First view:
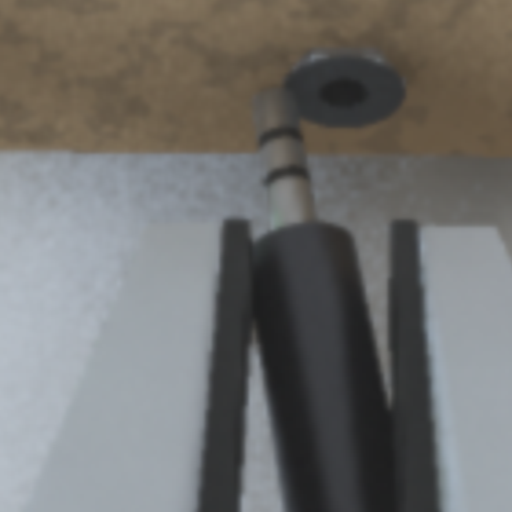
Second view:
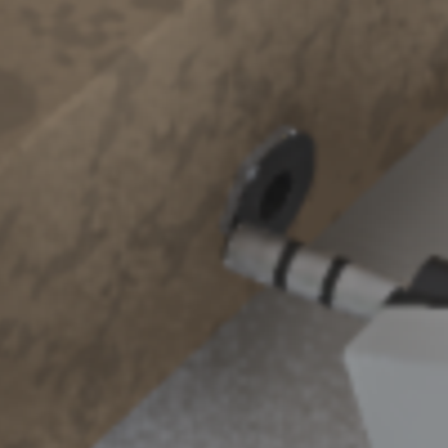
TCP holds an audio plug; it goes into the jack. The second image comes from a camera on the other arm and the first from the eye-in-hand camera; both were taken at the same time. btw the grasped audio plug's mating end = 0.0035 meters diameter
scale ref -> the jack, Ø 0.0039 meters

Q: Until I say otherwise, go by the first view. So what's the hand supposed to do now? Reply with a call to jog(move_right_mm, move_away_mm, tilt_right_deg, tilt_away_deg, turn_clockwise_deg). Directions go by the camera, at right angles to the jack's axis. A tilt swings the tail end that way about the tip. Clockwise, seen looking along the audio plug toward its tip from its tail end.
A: jog(5.6, 0.0, -10, 0, 0)
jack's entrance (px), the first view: (344, 93)
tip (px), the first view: (272, 95)
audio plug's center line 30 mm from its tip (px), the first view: (338, 467)
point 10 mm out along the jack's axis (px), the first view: (344, 203)
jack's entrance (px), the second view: (275, 195)
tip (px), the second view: (230, 242)
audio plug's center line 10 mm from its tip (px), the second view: (361, 292)
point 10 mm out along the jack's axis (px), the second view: (392, 259)
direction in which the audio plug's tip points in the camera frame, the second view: [-0.88, -0.37, 0.31]
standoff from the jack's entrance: 0 mm
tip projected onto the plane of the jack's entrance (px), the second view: (225, 240)
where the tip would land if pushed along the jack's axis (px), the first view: (272, 92)
